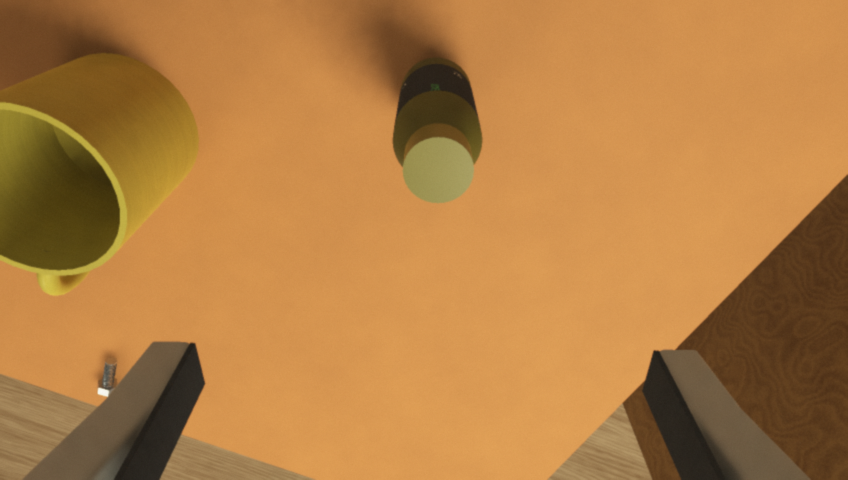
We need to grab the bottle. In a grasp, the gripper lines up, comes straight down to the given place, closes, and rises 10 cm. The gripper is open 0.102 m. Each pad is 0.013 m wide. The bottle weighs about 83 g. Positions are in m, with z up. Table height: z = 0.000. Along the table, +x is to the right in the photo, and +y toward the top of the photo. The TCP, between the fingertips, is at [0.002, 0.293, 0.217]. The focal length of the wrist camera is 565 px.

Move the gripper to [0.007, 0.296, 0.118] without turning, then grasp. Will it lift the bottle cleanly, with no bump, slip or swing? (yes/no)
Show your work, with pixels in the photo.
Open fingertips: [305, 177] and [576, 181]
Their height above the table: 0.118 m
Way in: clear.
Between the pads: nothing. They close 0.010 m short of it.
Answer: no
